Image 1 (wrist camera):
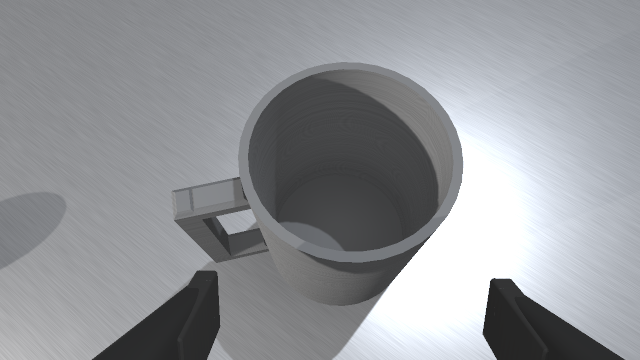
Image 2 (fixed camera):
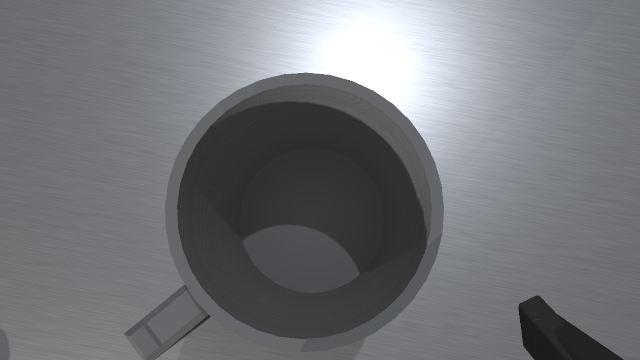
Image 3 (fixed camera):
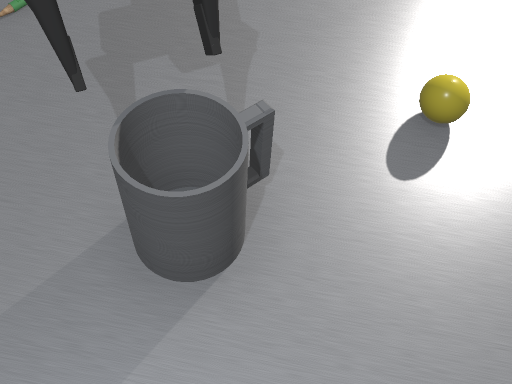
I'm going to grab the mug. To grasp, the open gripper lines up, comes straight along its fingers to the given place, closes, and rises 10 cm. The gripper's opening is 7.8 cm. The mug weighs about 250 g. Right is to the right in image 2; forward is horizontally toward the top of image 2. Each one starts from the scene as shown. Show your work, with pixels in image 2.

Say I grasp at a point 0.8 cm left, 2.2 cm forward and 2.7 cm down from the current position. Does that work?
Open fingertips: (240, 343) and (457, 241)
Their height above the table: 8.1 cm
Way in: clear.
The fingers overlap it by 2.3 cm from their tips.
They meet a corner or a slope.
That's too steep for friction to hold.
Answer: No.

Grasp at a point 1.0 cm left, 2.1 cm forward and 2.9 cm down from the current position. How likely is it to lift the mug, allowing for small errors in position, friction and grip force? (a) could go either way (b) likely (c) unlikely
Open fingertips: (236, 345) and (450, 245)
Their height above the table: 7.9 cm
Way in: clear.
The fingers overlap it by 2.4 cm from their tips.
They meet a corner or a slope.
That's too steep for friction to hold.
Answer: c
